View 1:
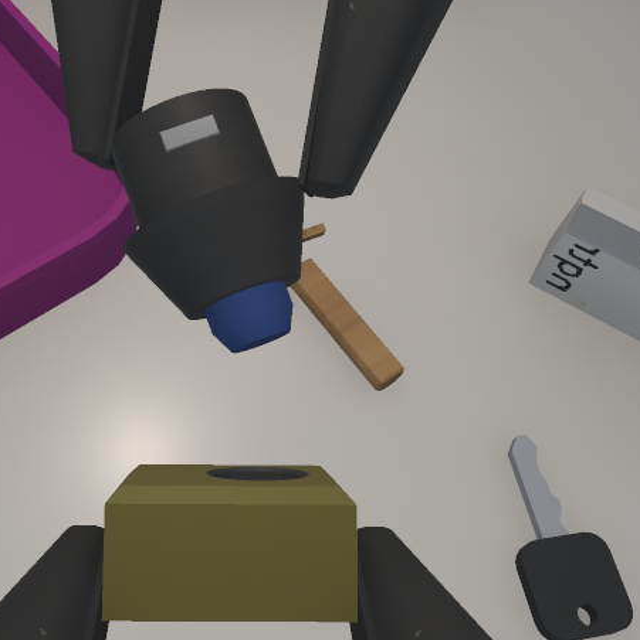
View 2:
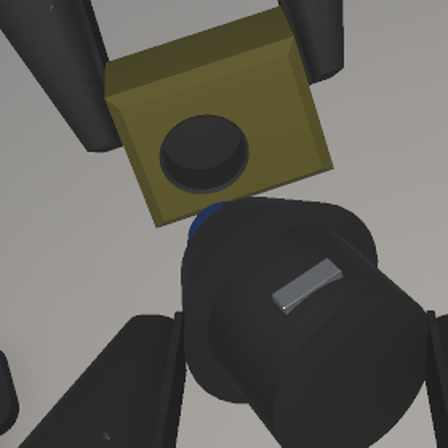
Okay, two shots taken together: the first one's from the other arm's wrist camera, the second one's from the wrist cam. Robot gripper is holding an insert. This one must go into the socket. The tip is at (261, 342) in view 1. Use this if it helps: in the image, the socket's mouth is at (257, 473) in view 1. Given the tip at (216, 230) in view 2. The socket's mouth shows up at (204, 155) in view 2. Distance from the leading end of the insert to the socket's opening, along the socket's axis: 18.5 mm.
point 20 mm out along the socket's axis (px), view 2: (216, 223)
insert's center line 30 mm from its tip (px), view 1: (191, 158)

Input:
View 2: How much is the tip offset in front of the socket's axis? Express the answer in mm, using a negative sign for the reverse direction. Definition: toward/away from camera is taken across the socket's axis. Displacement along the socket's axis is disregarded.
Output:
-2

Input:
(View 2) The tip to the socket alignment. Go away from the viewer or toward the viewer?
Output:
toward
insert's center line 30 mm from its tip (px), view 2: (330, 351)

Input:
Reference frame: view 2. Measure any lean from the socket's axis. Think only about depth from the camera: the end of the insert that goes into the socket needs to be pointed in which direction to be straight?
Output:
Away from the camera
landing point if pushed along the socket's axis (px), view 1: (260, 471)
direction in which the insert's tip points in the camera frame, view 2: [-0.52, -0.30, 0.80]
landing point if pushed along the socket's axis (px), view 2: (205, 166)
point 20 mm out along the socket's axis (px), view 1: (258, 331)
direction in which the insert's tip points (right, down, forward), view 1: [0.35, 0.92, -0.19]

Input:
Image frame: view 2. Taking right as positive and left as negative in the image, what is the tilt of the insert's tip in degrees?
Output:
-21°

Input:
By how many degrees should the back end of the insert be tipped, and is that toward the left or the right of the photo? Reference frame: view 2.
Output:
21°, toward the left.

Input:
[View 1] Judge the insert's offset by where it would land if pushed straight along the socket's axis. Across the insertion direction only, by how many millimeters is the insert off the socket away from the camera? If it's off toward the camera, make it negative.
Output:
+2 mm

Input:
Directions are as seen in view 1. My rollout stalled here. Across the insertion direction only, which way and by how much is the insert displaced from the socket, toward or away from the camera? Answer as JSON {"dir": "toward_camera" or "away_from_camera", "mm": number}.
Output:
{"dir": "away_from_camera", "mm": 2}
